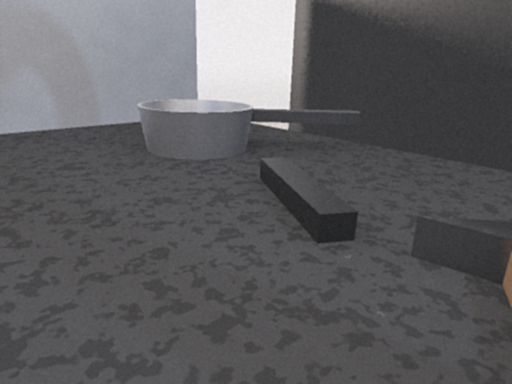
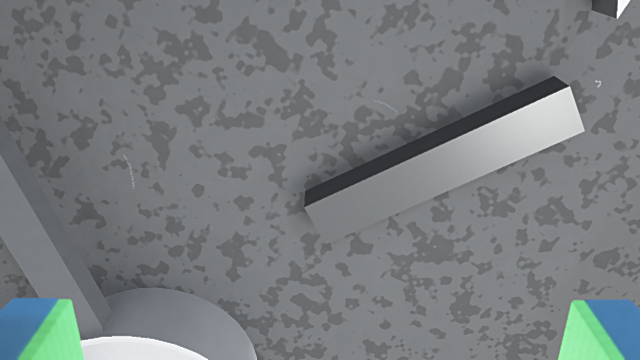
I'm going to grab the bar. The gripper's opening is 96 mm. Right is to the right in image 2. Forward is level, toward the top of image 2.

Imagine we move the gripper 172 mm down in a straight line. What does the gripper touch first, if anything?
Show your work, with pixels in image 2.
Path of the gripper's tip: (321, 333) to (321, 91)
Height above the table: 192 mm to 20 mm
Nothing is in the way.
Answer: Nothing
